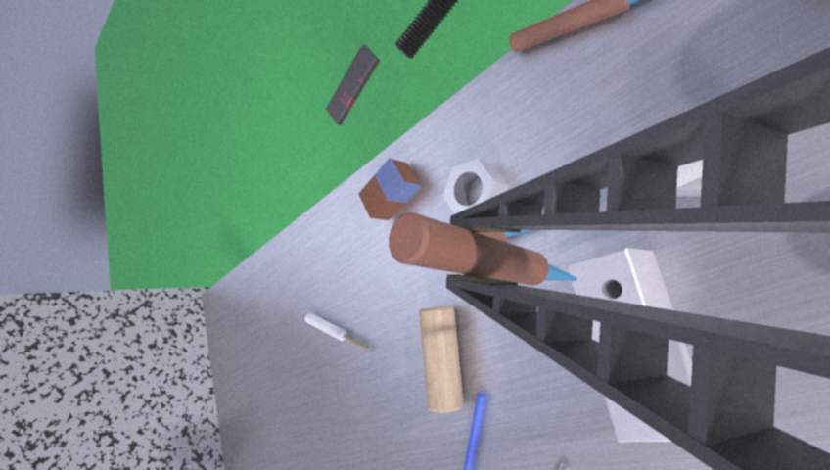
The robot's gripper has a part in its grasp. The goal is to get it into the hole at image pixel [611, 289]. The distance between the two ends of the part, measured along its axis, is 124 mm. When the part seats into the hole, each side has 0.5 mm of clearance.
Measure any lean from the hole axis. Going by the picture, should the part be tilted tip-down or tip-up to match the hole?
tip-up

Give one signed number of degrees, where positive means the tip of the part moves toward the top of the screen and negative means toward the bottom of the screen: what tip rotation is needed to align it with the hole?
6

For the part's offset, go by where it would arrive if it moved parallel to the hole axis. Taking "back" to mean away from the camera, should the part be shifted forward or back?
forward

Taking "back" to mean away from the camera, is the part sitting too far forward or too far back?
too far back

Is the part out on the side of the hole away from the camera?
Yes

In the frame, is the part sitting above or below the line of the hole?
Above

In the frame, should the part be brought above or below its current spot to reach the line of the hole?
Below

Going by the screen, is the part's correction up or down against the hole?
The correction is down on the screen.

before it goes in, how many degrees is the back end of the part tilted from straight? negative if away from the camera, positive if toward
+2°

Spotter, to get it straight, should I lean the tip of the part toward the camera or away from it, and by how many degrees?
Toward the camera, 2°
